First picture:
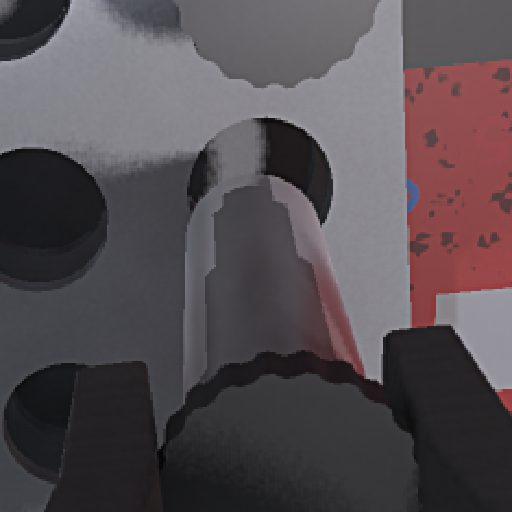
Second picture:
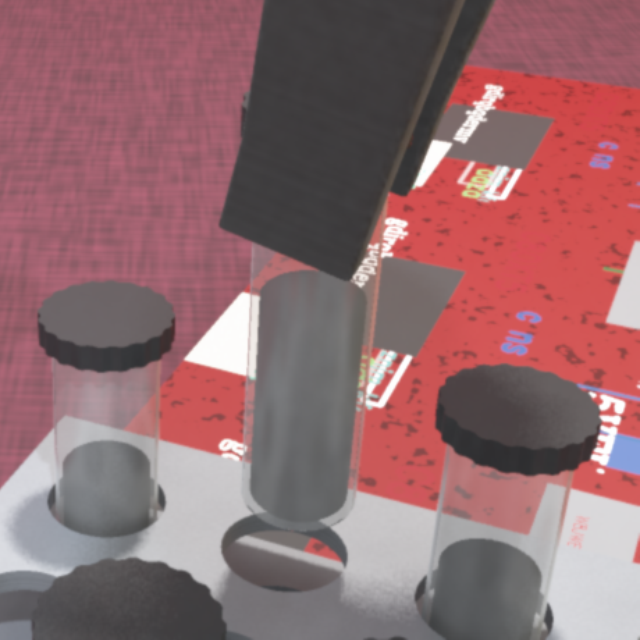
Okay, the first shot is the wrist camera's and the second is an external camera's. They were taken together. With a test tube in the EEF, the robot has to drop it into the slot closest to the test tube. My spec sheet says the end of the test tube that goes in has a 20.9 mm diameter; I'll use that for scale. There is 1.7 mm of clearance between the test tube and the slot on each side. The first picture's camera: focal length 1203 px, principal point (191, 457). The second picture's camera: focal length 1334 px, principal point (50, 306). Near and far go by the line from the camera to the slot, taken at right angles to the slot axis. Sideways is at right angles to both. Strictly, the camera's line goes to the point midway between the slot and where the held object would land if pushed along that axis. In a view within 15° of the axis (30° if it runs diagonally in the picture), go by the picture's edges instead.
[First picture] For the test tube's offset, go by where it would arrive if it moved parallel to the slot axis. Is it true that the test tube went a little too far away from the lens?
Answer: Yes

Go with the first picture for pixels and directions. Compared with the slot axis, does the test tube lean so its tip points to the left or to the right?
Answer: right

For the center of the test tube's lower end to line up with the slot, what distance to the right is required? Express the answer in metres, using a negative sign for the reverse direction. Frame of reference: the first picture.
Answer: 0.0040

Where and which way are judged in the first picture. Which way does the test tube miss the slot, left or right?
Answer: left
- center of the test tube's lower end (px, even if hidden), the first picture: (253, 238)
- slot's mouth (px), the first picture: (260, 192)
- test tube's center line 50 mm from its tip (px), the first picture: (271, 372)
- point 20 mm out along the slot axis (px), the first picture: (276, 226)
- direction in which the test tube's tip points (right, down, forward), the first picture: [0.00, -0.47, 0.88]
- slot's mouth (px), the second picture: (283, 550)
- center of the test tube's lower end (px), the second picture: (297, 496)
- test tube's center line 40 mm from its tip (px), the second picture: (311, 316)
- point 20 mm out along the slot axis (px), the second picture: (290, 465)
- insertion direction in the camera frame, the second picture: [0.02, 0.87, 0.48]
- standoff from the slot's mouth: 0.0161 m
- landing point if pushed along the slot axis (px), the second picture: (291, 564)
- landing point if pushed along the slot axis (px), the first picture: (242, 210)

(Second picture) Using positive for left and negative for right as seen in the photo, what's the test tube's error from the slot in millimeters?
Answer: -1.7 mm

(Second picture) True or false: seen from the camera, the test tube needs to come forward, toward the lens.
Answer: False

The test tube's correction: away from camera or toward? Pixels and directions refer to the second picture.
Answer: Away from the camera.
